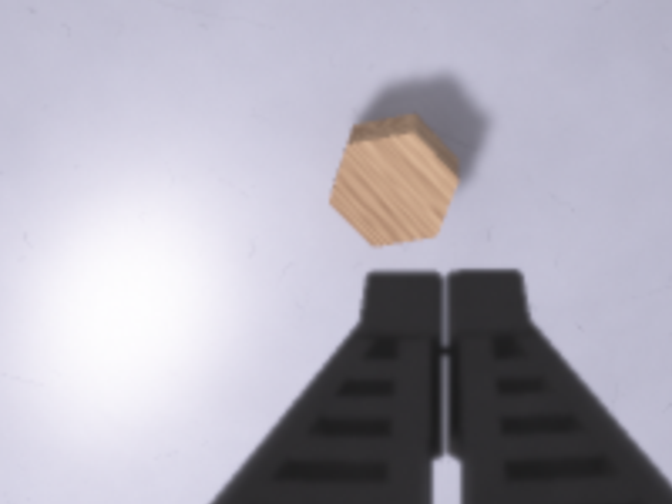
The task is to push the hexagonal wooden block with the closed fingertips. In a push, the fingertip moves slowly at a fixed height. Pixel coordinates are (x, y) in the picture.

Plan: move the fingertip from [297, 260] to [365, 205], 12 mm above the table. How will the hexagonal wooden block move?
It slides along with almost no turn.

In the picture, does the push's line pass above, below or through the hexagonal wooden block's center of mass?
Through it

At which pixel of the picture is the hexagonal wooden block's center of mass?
[394, 180]
